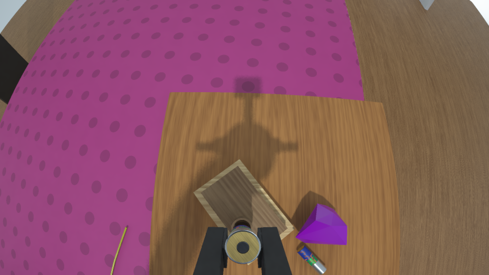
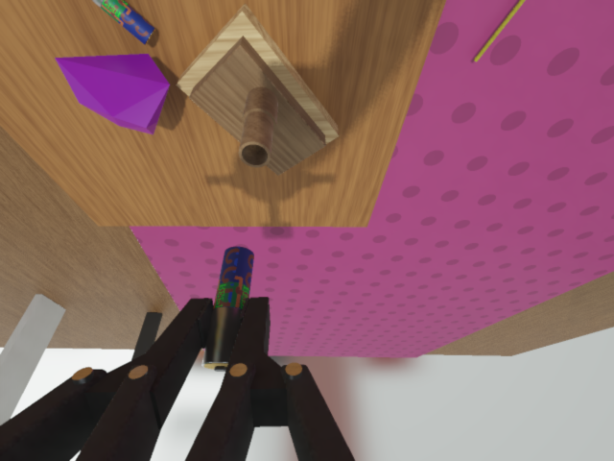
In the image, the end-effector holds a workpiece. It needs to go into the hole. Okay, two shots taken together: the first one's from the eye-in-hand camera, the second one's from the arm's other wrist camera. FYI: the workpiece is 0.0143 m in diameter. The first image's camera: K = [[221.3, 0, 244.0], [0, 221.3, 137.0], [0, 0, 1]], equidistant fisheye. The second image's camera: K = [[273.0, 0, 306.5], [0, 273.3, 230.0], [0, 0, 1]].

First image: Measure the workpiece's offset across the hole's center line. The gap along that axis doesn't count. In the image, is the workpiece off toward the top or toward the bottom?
Bottom
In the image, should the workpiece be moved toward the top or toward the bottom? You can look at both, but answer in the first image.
Top
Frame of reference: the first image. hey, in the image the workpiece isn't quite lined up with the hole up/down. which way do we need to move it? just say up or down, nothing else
up
